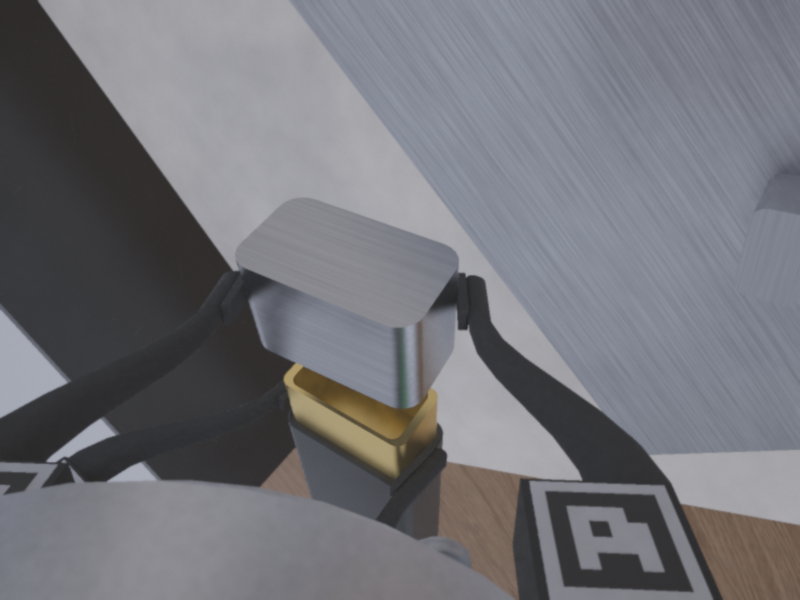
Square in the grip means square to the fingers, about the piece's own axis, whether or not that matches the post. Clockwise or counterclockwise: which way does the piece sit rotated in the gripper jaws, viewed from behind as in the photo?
Clockwise
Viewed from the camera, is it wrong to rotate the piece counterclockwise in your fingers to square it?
No
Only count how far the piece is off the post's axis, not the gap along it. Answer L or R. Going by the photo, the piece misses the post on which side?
R
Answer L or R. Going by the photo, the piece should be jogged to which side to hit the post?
L
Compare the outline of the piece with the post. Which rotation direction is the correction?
Clockwise
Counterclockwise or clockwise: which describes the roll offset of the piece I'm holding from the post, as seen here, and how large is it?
Counterclockwise, 4°.
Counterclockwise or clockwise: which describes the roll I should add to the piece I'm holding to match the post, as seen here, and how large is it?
Clockwise, 4°.
